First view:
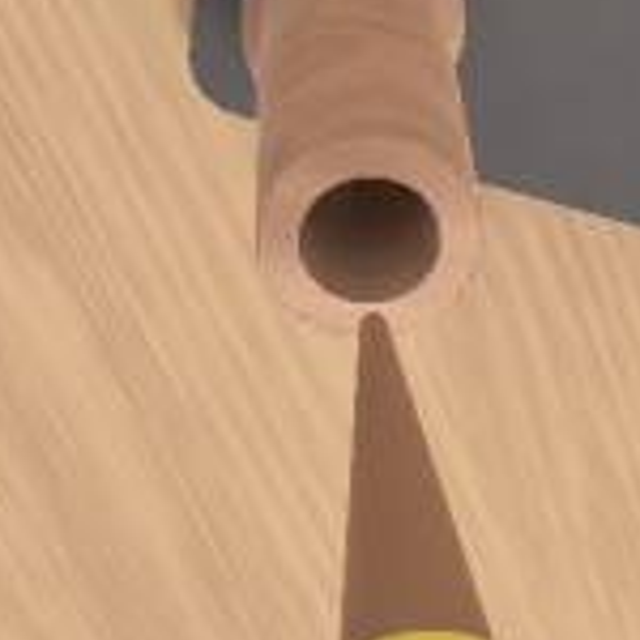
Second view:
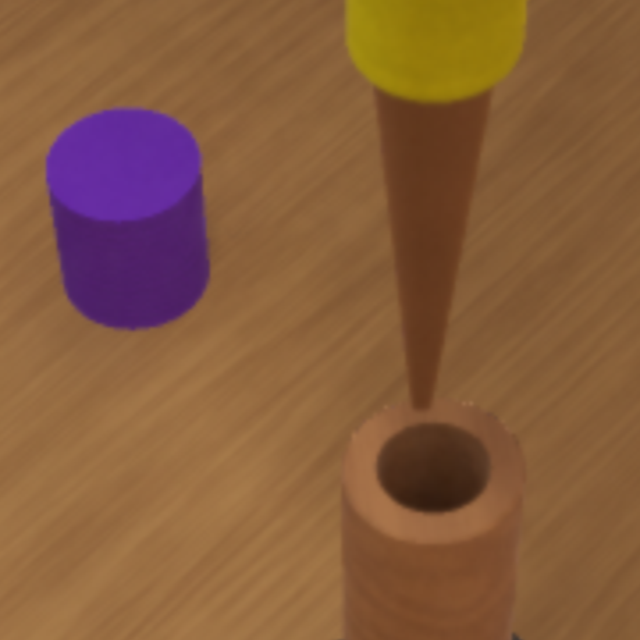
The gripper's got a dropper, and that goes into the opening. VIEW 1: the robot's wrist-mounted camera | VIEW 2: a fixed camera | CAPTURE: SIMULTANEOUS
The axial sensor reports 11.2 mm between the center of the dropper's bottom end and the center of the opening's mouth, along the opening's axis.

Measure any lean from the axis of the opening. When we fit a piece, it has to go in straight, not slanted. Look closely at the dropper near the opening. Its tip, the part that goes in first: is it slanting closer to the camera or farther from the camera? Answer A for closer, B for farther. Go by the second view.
B
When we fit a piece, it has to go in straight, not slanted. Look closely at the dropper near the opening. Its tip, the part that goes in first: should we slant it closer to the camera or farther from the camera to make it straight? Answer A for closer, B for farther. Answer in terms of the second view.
A
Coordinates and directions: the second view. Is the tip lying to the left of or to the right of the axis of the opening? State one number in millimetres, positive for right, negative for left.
-1.5
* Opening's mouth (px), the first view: [369, 241]
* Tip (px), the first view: [373, 323]
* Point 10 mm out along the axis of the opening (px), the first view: [374, 298]
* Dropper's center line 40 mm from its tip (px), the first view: [414, 637]
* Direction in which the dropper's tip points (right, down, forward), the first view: [0.00, -0.55, 0.84]
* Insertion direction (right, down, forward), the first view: [0.03, -0.54, 0.84]
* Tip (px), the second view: [421, 402]
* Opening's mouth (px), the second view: [433, 467]
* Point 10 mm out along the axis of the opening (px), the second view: [435, 405]
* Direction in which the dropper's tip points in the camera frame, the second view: [0.05, 0.48, 0.88]
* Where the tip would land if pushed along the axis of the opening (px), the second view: [419, 472]
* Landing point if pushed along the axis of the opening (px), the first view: [368, 258]
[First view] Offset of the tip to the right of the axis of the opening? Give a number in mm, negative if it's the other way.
-0.2
